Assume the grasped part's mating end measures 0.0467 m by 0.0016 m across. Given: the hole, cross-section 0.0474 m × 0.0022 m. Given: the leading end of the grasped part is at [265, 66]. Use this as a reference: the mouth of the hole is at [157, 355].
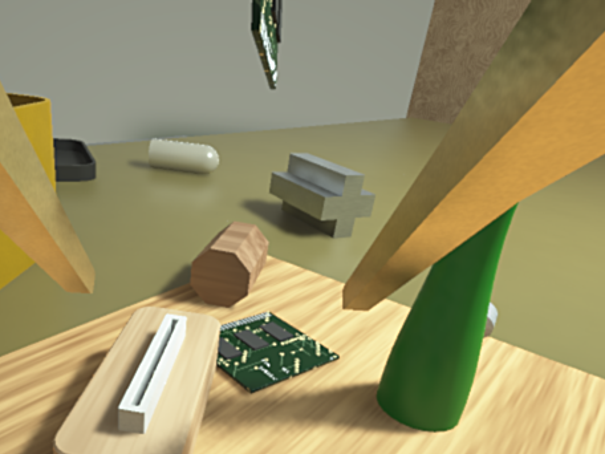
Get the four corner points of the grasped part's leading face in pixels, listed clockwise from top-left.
[251, 32], [260, 32], [275, 89], [269, 89]

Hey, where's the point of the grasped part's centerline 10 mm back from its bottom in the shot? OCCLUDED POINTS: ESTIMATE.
[267, 15]

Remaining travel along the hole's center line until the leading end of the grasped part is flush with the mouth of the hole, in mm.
78.2 mm

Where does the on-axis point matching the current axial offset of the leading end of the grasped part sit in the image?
[169, 56]

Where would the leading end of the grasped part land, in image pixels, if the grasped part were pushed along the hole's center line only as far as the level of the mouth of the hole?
[229, 364]

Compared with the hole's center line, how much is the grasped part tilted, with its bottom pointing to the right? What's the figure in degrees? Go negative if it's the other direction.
4

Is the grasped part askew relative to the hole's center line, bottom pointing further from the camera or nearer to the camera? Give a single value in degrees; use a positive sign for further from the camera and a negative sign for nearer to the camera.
-16

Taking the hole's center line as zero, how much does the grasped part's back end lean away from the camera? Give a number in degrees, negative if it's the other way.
16

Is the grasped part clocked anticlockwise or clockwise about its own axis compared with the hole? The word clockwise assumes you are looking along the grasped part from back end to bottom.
clockwise

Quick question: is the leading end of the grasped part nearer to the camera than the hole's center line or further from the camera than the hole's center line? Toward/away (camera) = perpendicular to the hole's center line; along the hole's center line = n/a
nearer

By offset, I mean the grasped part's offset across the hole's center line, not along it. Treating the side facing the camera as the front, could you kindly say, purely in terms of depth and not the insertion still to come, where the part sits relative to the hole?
In front of it

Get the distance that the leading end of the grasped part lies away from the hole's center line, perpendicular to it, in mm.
21.3 mm
